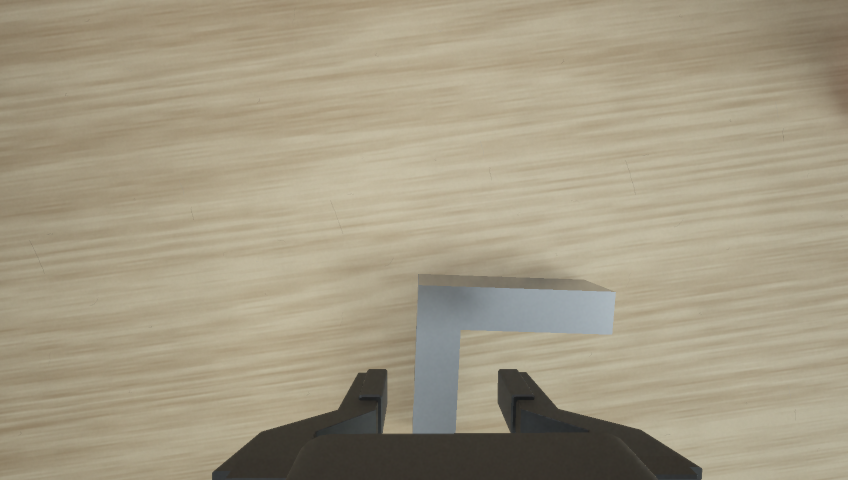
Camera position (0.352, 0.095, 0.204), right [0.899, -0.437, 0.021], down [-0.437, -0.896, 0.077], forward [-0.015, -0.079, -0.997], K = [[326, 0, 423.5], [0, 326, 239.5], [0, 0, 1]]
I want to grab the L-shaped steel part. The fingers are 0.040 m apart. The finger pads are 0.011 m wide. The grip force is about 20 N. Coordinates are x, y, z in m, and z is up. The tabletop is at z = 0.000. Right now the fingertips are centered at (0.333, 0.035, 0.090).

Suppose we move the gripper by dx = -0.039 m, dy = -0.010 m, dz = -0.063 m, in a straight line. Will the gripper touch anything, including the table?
Yes

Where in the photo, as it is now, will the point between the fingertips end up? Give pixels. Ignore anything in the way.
(380, 372)

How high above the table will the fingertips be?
0.027 m

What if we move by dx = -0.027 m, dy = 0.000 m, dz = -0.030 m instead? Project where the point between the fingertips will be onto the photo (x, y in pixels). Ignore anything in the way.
(383, 377)

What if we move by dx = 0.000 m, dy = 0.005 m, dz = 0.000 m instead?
(436, 373)

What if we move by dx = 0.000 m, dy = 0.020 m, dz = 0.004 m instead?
(419, 343)

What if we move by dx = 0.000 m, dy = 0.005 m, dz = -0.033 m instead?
(432, 339)

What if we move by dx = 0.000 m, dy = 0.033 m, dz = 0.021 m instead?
(400, 327)

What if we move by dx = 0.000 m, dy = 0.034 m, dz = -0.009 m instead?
(403, 298)
